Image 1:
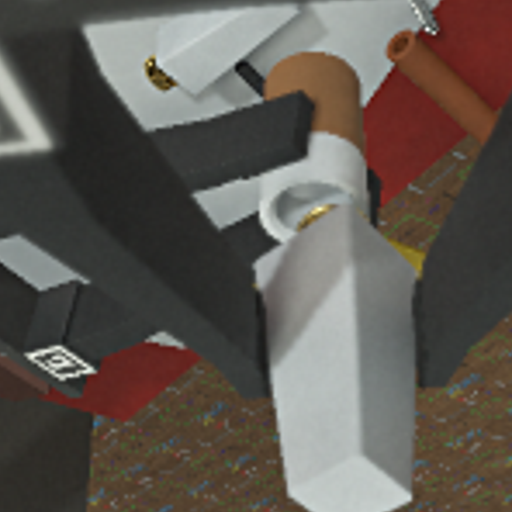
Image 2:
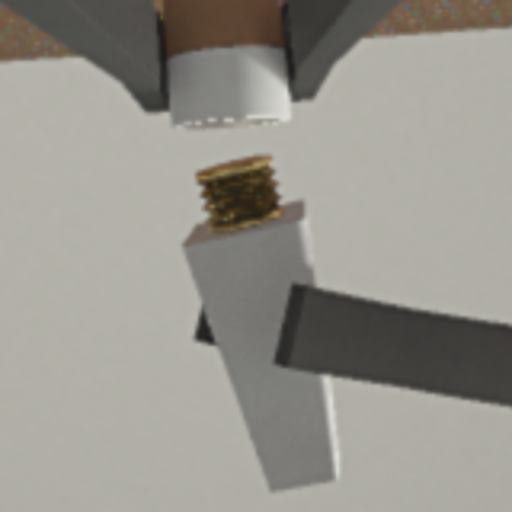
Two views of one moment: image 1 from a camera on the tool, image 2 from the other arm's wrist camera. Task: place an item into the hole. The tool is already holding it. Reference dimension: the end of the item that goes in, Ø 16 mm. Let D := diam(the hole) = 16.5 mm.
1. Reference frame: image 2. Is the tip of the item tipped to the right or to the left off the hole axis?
Left
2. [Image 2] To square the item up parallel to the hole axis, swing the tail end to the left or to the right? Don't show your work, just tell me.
Left
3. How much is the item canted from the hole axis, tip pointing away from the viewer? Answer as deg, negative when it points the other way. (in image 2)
-8
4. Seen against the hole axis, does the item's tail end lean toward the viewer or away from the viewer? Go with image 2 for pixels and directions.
Away
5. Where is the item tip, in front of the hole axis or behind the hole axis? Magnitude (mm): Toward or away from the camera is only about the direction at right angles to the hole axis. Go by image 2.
Behind, 4.6 mm
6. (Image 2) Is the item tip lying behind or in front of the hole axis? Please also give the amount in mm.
Behind, 4.6 mm
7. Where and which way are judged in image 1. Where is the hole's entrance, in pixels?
(314, 214)
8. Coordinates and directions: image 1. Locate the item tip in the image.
(334, 233)
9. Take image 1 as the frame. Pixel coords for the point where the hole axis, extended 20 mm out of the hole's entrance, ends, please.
(314, 290)
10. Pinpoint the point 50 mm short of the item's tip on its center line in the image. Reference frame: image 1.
(346, 417)
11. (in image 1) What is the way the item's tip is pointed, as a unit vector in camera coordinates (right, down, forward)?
[0.04, -0.67, 0.74]
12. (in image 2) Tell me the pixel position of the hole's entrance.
(230, 123)
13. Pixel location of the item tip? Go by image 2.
(232, 164)
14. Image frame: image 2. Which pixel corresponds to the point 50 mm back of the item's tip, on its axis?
(289, 402)
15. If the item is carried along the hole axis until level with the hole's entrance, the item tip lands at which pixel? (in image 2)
(230, 125)
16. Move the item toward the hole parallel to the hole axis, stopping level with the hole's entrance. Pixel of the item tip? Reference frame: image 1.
(333, 206)
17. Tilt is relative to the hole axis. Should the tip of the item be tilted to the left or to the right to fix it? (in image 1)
The tip should be tilted to the right.
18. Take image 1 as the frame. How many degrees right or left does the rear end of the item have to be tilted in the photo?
2° left.
